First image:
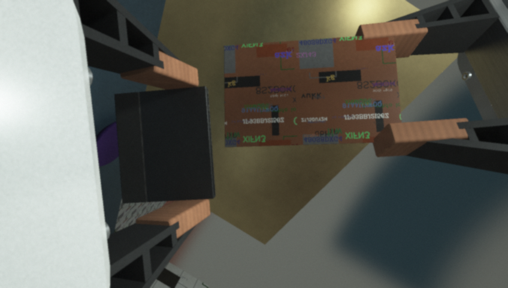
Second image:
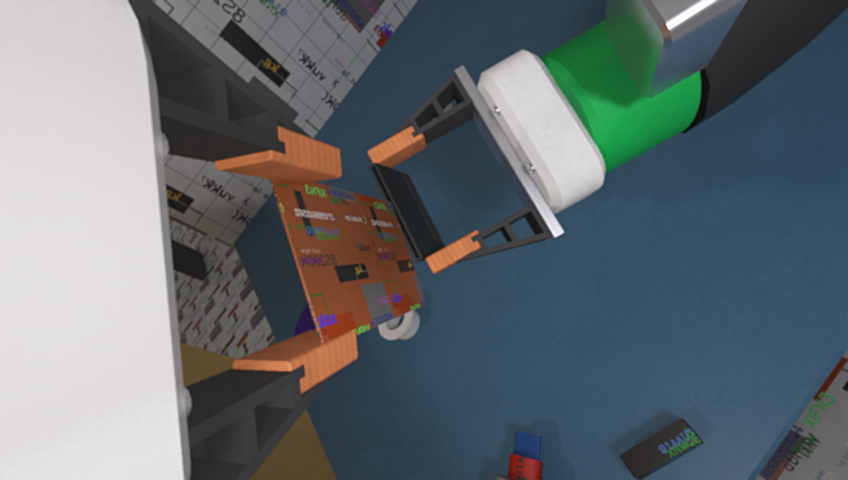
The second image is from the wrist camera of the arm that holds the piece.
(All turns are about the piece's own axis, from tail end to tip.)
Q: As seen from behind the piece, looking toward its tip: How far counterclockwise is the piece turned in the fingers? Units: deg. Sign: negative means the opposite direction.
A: 16.3

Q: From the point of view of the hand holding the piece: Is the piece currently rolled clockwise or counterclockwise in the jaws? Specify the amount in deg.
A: Counterclockwise, 16.3°

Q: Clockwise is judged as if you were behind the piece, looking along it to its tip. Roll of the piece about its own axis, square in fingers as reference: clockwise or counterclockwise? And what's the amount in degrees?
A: Counterclockwise, 16.3°

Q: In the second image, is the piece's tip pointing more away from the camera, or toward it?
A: Away

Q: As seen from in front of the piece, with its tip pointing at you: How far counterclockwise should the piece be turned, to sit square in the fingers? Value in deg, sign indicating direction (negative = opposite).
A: 16.3
